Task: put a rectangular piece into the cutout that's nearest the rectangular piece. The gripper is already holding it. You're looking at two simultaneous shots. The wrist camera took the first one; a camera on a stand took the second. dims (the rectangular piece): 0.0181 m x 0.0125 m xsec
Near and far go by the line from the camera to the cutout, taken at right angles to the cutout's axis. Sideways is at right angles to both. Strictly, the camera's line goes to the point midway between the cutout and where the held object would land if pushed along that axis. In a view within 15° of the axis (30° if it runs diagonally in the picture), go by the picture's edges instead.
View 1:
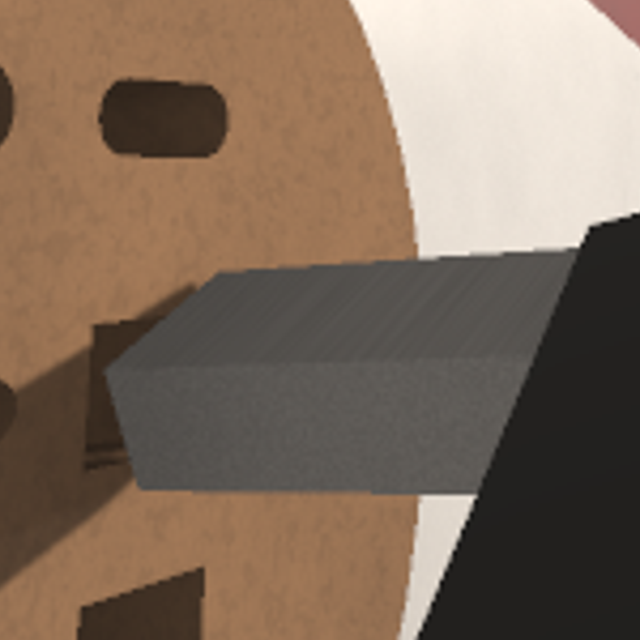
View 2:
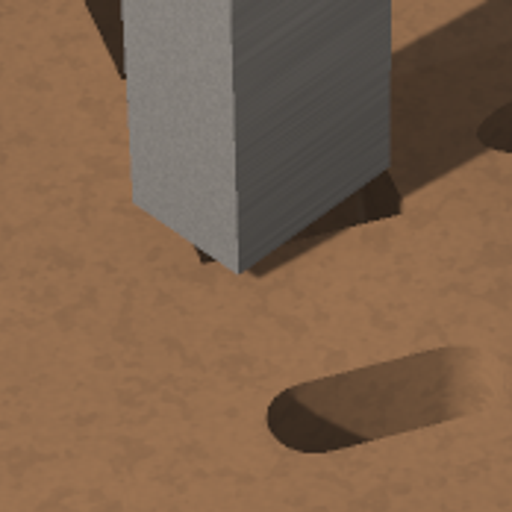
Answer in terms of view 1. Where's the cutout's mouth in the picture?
(154, 385)

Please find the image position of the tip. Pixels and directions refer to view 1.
(180, 375)

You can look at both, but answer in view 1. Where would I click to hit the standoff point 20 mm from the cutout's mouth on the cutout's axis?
(312, 380)

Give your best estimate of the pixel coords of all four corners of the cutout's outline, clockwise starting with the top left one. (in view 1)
(92, 324), (217, 309), (212, 442), (82, 471)

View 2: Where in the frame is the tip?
(261, 184)

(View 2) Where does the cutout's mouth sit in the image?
(281, 188)

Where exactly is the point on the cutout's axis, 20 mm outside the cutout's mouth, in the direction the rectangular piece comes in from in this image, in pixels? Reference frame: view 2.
(278, 7)

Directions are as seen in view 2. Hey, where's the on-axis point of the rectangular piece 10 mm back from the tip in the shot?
(259, 95)

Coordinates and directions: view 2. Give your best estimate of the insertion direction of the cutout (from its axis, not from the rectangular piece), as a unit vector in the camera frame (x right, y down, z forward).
[0.02, 0.64, 0.77]

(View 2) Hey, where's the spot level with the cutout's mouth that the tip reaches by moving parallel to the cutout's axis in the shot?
(262, 199)

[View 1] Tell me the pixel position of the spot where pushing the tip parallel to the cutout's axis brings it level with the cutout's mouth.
(168, 375)

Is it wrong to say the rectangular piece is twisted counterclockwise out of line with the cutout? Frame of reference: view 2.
No

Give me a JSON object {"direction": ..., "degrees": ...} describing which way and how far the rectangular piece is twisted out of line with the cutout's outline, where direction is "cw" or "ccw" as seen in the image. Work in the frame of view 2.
{"direction": "ccw", "degrees": 26.4}

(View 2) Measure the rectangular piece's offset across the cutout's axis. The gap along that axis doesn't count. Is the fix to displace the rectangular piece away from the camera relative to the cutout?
Yes

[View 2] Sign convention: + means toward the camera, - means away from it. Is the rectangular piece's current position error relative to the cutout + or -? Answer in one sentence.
The error is +.
